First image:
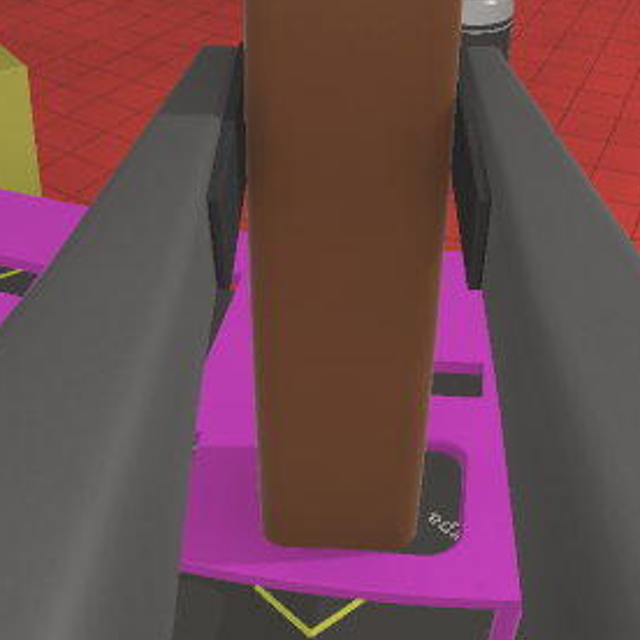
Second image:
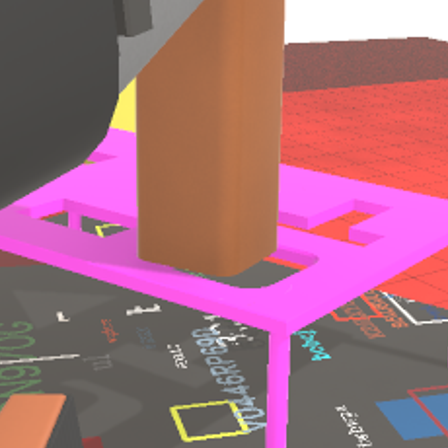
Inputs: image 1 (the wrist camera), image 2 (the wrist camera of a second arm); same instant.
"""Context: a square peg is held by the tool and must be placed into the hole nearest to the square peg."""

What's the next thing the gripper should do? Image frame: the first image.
Turn the square peg 8 degrees clockwise, as seen from its tail end. Shift the square peg 8 mm to the right and 3 mm away from the viewer. Then guide it straight in.
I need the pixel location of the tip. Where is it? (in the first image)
(339, 493)
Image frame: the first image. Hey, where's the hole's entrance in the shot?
(381, 489)
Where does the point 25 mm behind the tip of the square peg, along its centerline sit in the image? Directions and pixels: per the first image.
(341, 413)
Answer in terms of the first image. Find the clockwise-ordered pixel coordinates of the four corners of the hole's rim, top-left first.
(314, 427), (465, 441), (457, 555), (286, 538)
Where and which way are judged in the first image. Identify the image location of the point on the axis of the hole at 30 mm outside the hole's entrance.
(387, 391)
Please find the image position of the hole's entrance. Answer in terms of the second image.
(241, 259)
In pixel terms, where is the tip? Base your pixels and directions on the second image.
(208, 252)
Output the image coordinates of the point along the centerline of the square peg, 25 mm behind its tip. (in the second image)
(209, 160)
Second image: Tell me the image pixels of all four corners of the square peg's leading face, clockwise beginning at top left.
(129, 257), (190, 228), (283, 246), (230, 279)
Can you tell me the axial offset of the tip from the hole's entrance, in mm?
1
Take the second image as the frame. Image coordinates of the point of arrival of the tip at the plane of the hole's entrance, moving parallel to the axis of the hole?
(208, 256)
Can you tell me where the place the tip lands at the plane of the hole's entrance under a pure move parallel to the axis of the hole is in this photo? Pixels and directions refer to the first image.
(339, 497)
